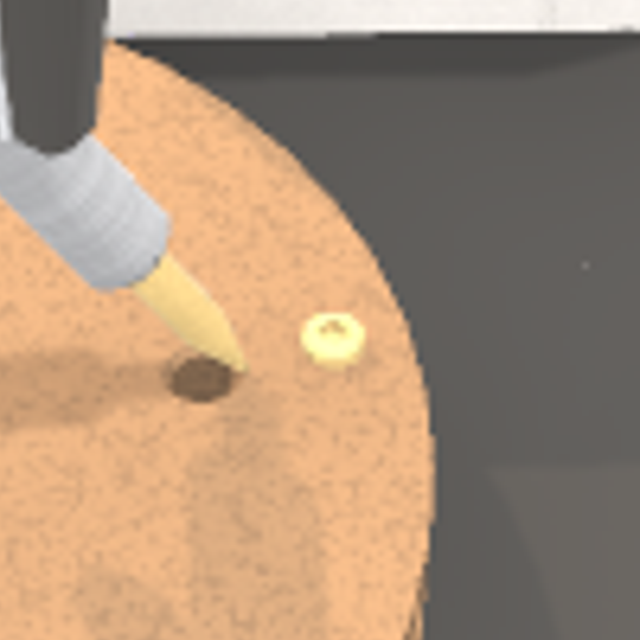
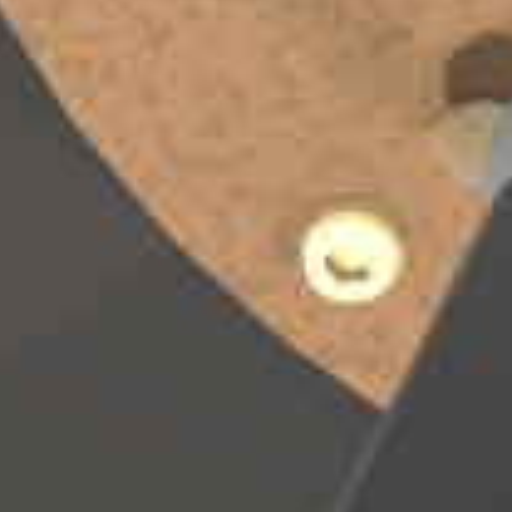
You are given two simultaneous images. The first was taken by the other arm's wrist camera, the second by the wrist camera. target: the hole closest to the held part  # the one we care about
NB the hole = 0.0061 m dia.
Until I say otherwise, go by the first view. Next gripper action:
Swing the held part's tail end 34° right and 3° towards the camera, pivoting on its tip. Move the held part 4 mm left. Then guide it straight in.
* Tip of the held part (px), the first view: (245, 369)
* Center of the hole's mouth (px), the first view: (202, 372)
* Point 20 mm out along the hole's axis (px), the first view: (198, 225)
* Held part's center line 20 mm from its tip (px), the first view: (124, 245)
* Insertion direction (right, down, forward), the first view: [0.10, 0.74, 0.67]
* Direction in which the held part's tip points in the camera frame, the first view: [0.63, 0.62, 0.46]
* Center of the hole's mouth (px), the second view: (490, 91)
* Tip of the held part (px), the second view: (433, 130)
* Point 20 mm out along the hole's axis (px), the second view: (455, 254)
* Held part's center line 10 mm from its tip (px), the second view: (498, 148)
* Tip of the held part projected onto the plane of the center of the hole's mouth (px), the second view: (434, 128)
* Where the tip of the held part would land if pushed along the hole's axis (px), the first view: (245, 372)
